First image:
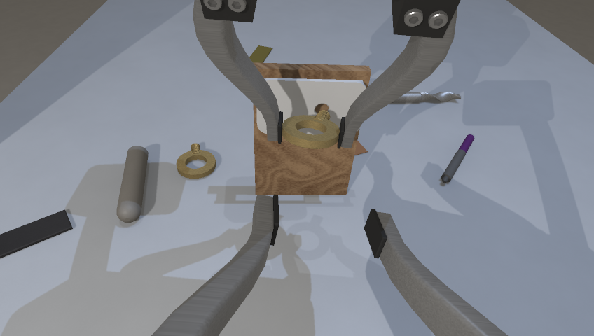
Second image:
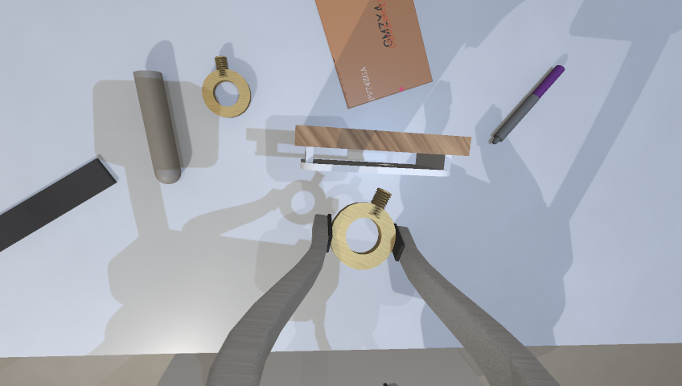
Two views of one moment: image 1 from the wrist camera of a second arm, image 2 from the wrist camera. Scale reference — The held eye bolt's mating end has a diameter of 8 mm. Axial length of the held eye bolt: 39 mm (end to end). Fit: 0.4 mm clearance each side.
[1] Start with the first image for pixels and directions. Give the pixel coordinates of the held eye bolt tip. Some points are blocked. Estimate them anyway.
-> (324, 116)
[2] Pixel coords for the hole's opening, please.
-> (322, 110)
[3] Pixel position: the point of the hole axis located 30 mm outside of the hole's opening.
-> (327, 139)
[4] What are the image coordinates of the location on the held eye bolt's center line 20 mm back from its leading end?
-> (312, 128)
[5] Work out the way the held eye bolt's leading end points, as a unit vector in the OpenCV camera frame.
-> [0.37, -0.46, 0.80]
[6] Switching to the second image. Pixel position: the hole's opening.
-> (384, 170)
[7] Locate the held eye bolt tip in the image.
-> (384, 191)
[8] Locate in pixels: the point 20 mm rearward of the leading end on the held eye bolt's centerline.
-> (365, 228)
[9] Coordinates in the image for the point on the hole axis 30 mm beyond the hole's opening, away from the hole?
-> (379, 230)
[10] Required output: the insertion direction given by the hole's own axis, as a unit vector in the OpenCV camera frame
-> [0.06, -0.99, -0.16]
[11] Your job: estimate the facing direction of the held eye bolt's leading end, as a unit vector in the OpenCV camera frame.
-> [0.46, -0.89, 0.08]
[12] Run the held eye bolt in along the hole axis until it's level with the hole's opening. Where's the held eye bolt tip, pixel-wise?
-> (386, 170)
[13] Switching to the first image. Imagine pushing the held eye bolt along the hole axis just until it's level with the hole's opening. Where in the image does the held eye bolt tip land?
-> (322, 107)
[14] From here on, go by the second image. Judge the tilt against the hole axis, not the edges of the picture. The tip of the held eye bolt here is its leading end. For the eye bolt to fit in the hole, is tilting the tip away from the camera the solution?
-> No
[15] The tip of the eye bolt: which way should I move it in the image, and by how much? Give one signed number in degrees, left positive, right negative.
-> 21°
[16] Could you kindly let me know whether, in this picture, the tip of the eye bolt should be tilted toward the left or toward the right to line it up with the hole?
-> The tip should be tilted toward the left.
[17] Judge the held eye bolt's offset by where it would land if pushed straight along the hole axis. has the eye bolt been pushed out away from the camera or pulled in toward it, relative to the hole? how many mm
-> pulled in toward the camera, 2.2 mm
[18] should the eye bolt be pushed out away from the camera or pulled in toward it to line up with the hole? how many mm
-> pushed out away from the camera, 2.2 mm
